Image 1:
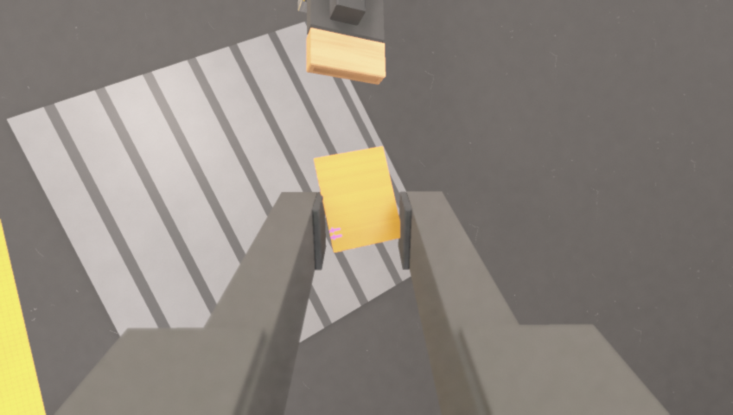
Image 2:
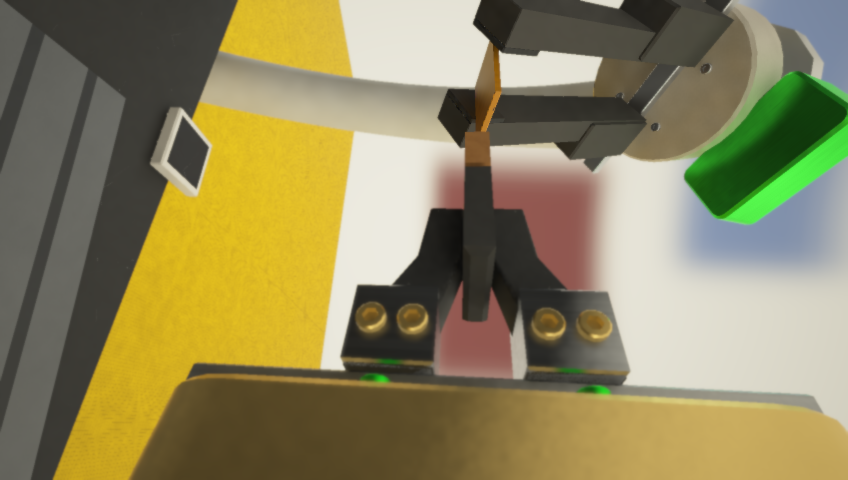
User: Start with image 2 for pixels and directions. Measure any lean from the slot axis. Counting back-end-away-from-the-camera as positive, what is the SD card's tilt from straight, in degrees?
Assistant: -12 degrees
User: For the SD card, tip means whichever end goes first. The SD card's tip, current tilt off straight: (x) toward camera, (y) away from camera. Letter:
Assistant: y
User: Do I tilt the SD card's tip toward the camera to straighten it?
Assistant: Yes.
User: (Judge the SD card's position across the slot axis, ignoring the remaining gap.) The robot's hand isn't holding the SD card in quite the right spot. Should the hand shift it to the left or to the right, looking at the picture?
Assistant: It should shift it to the left.
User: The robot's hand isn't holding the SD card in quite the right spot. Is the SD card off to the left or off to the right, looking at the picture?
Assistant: It's off to the right.
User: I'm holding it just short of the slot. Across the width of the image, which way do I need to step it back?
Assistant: To the left.
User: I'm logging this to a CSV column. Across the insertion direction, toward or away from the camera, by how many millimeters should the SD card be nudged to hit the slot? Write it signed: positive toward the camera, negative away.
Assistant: 2
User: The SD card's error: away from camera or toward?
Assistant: Away from the camera.
